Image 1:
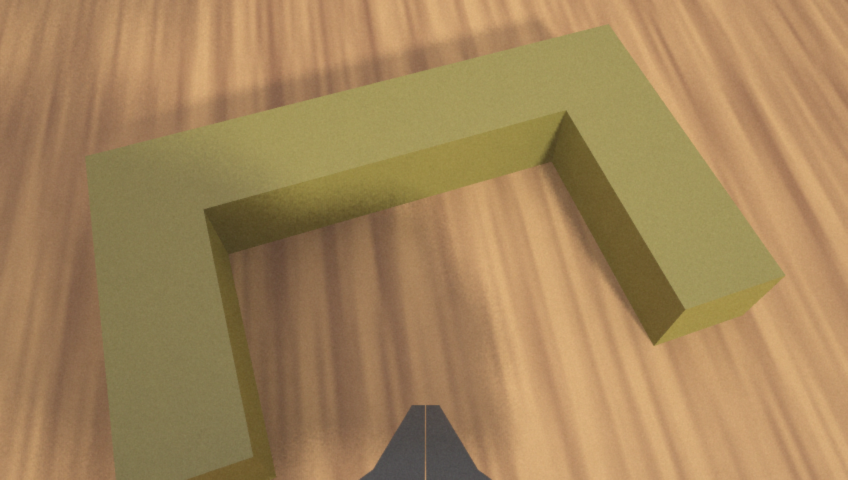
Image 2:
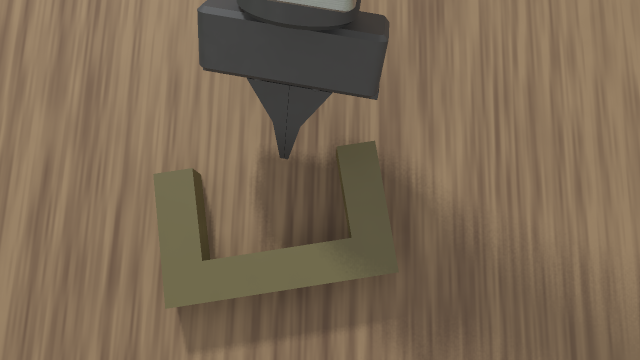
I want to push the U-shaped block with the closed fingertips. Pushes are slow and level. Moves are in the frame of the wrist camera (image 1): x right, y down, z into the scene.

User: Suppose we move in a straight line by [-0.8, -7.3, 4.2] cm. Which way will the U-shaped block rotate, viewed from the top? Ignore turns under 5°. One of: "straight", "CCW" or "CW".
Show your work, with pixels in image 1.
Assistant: The push goes from [425, 411] to [395, 118].
In image 1, it goes mostly up.
The center of mass is at [402, 202].
The push's line passes through the center of mass.
Pushing up, through the center of mass, slides it with almost no turn.
Answer: straight

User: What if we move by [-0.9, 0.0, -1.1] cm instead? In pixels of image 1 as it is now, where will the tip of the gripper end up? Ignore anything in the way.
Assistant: [381, 426]
